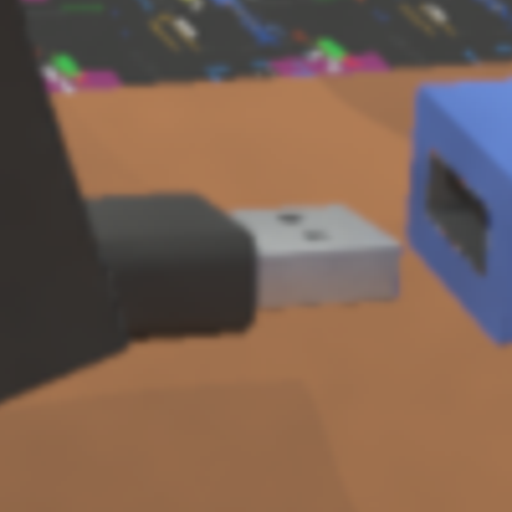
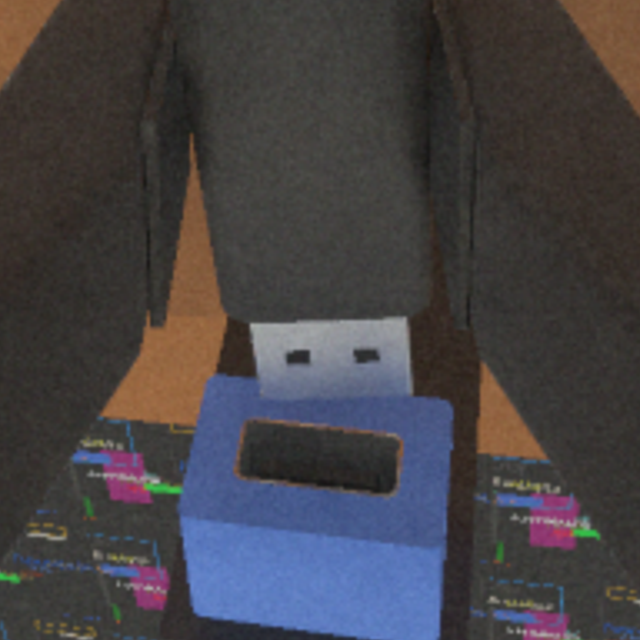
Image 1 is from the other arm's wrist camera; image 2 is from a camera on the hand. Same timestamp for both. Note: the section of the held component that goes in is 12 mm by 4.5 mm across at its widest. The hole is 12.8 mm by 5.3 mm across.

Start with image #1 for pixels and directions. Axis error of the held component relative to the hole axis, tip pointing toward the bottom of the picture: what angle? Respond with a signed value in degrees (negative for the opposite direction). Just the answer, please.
1
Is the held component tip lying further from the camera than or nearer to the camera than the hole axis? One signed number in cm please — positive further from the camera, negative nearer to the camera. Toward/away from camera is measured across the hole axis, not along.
0.2
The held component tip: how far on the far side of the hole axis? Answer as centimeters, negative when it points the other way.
0.2
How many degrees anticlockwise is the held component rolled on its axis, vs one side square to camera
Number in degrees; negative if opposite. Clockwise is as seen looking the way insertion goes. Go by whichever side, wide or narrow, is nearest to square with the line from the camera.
-16
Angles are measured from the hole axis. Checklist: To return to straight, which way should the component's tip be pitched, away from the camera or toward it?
The tip should be pitched 3° toward the camera.
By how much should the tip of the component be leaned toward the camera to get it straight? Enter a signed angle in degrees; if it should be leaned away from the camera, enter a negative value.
3°
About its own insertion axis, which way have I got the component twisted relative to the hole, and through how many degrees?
Counterclockwise, through 8 degrees.
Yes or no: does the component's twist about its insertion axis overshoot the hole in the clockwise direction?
No
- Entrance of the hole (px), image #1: x=457, y=211
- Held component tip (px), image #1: x=371, y=251
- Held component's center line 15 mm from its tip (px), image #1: x=187, y=263
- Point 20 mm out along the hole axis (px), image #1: x=209, y=228
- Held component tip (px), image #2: x=336, y=375
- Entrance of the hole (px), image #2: x=318, y=456
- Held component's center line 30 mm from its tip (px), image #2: x=309, y=111
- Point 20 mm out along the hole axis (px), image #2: x=312, y=297
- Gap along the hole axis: 0.6 cm
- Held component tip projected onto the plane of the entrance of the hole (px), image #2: x=337, y=423
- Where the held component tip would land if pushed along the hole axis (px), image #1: x=449, y=246
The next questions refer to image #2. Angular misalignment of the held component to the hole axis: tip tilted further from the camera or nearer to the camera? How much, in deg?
Further, 1 deg
